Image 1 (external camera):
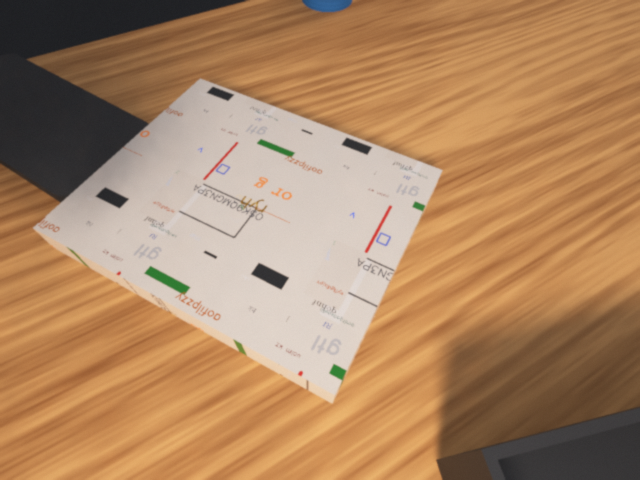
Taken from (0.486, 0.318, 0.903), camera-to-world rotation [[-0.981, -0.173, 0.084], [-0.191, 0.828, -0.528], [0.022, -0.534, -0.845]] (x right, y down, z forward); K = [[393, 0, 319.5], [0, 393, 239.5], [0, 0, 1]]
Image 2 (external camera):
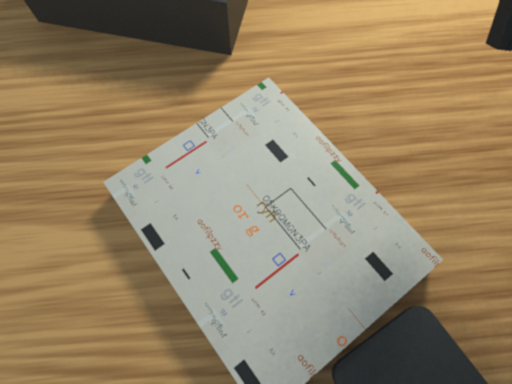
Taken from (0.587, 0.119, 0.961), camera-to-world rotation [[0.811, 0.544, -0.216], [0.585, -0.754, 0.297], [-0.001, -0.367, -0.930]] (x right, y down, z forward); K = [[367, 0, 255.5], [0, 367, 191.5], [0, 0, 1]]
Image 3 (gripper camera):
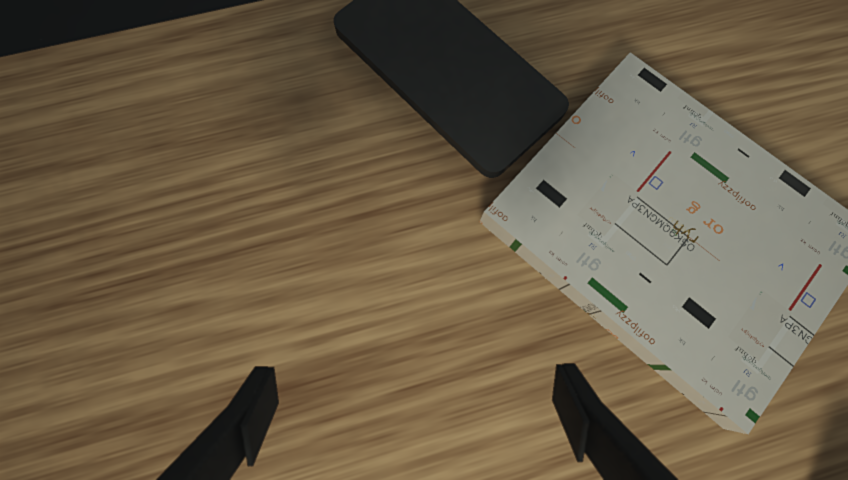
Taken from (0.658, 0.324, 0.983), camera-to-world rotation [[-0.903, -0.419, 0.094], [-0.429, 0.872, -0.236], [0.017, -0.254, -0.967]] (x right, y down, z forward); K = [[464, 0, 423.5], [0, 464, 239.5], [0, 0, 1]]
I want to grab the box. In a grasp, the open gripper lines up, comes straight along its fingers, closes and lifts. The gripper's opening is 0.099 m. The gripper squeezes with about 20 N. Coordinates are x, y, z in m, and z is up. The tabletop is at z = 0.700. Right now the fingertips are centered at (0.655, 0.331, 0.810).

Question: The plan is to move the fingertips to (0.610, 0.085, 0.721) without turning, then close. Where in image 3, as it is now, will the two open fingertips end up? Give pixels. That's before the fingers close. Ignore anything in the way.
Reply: (564, 55) and (713, 55)

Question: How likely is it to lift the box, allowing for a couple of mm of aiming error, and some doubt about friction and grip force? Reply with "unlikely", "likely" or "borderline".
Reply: unlikely
